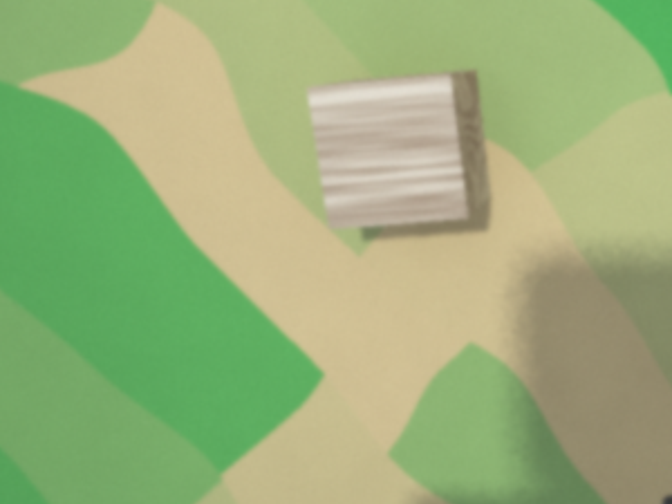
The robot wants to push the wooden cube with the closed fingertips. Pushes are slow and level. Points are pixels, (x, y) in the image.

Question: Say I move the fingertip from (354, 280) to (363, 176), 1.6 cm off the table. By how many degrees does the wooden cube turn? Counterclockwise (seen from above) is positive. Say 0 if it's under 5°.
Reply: -18
